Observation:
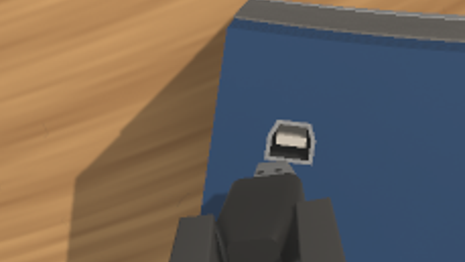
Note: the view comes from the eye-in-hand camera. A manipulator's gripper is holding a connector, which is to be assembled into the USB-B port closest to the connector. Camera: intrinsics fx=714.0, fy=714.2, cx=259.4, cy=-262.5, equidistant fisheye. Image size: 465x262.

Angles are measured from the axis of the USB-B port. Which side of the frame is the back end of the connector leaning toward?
Left
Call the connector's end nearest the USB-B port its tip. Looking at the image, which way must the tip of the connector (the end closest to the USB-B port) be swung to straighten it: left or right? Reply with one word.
left
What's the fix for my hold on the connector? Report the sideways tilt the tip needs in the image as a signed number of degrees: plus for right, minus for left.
-3°
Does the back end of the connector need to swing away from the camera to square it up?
No
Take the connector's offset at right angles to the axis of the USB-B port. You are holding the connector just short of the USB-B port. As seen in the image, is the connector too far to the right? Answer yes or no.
No
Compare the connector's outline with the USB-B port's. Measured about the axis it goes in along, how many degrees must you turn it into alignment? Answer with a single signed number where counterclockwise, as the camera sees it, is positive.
-18 degrees
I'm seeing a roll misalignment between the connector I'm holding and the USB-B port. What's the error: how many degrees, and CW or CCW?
18° CCW
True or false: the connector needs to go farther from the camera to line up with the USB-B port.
False
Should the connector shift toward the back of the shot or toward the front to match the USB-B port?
Toward the front
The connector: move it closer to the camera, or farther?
Closer
